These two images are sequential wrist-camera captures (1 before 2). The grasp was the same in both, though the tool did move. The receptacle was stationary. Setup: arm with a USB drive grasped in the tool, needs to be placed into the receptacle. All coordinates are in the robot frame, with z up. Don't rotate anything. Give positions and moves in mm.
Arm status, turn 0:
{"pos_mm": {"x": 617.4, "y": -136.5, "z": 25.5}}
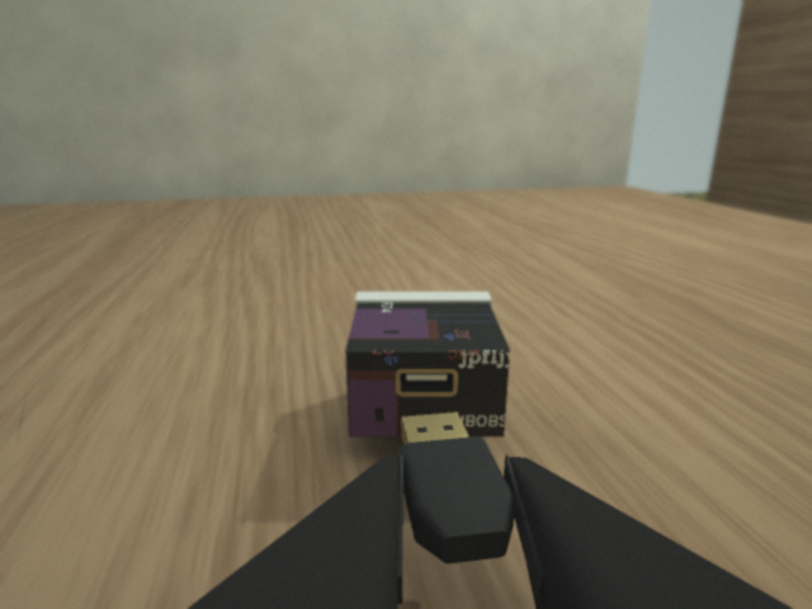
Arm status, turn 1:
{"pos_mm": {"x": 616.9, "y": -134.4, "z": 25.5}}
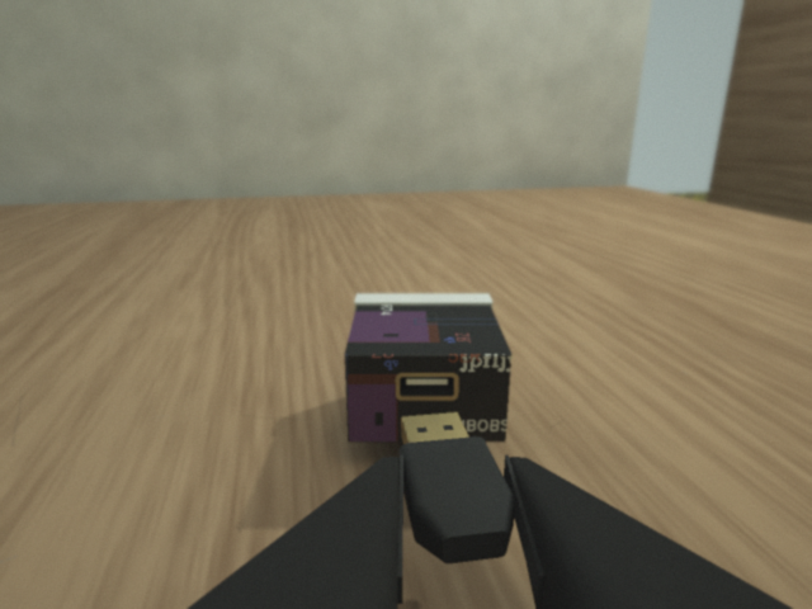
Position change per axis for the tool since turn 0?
{"x": -0.5, "y": 2.1, "z": 0.0}
